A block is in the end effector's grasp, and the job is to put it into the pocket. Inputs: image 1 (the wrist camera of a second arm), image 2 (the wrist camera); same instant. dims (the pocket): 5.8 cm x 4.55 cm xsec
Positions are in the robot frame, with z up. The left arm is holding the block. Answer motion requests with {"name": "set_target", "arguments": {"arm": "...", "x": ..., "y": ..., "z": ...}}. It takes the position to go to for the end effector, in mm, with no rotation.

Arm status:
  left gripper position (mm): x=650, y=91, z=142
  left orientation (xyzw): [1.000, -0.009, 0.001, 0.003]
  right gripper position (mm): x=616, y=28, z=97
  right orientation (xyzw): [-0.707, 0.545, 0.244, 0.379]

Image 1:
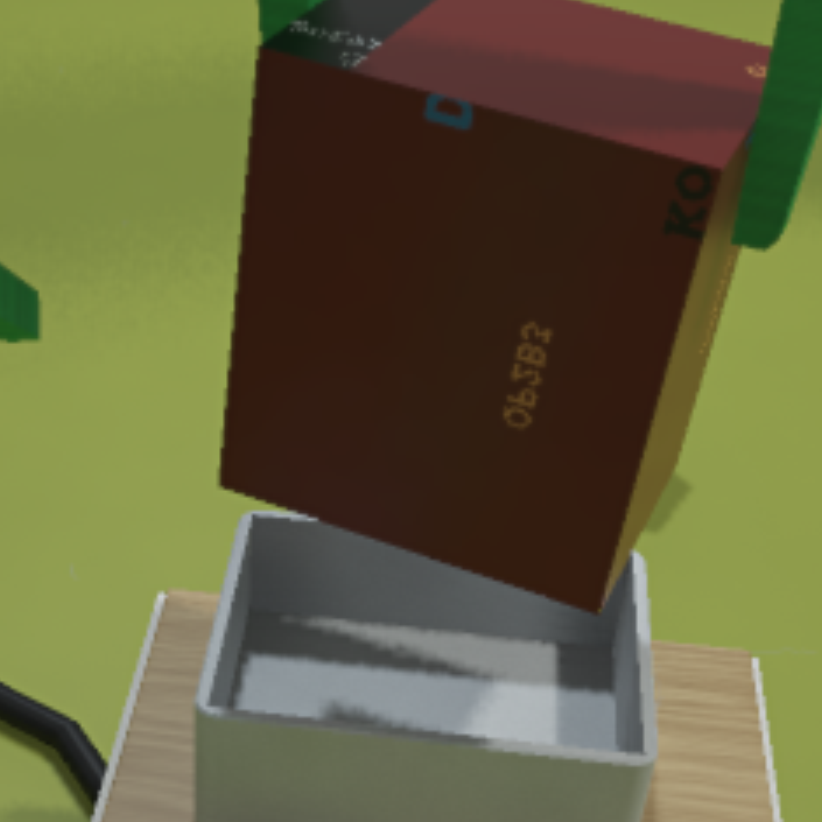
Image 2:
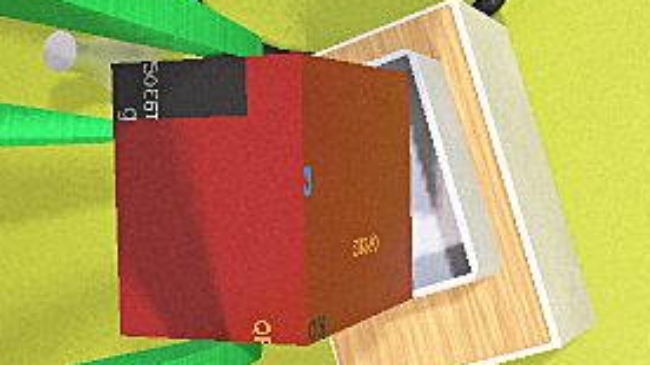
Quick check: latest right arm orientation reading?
[-0.707, 0.545, 0.244, 0.379]
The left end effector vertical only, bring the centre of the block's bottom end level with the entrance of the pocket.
{"name": "set_target", "arguments": {"arm": "left", "x": 650, "y": 91, "z": 119}}
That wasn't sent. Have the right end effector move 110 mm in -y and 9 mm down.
{"name": "set_target", "arguments": {"arm": "right", "x": 616, "y": -82, "z": 88}}
